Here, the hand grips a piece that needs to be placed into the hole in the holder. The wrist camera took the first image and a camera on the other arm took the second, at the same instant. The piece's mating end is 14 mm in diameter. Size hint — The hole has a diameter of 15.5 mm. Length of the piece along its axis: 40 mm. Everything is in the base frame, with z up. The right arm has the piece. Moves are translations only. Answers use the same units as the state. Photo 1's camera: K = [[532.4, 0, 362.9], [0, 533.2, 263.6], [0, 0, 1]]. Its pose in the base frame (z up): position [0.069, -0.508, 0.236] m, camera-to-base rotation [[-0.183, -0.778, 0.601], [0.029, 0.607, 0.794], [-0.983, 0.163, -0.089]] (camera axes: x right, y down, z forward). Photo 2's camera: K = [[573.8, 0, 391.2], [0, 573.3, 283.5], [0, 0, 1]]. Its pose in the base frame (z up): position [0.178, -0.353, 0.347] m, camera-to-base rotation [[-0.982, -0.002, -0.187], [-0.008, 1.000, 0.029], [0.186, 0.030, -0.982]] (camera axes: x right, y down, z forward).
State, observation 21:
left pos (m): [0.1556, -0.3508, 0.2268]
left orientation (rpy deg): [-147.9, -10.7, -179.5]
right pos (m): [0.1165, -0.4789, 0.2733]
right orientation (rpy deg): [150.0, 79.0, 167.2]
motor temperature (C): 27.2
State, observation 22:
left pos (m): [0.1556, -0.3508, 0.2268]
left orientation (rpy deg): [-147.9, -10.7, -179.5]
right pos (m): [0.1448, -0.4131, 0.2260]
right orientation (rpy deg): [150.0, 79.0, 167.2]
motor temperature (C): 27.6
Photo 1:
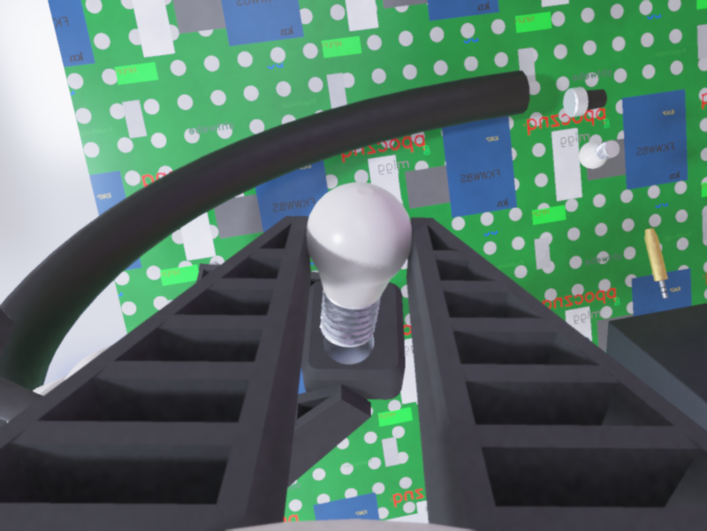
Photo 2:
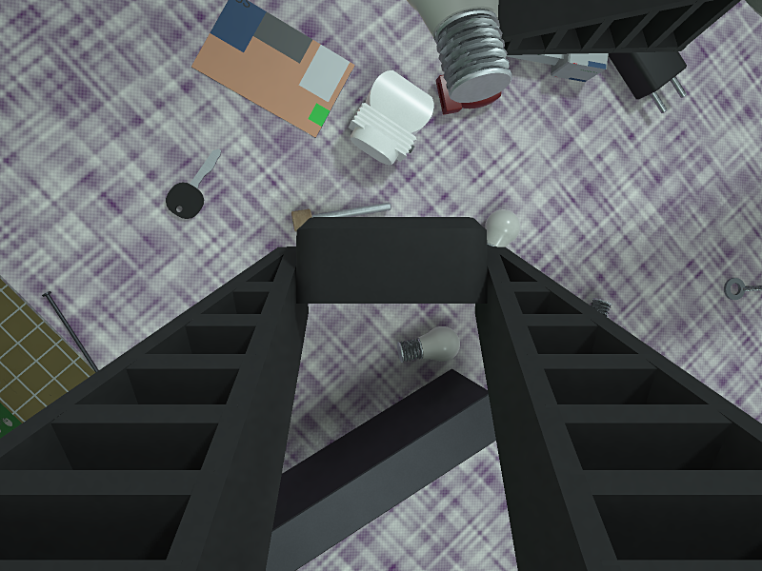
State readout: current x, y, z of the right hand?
[0.1448, -0.4131, 0.2260]
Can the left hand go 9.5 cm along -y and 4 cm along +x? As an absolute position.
[0.1956, -0.4458, 0.2268]
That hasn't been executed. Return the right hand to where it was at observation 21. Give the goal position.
[0.1165, -0.4789, 0.2733]
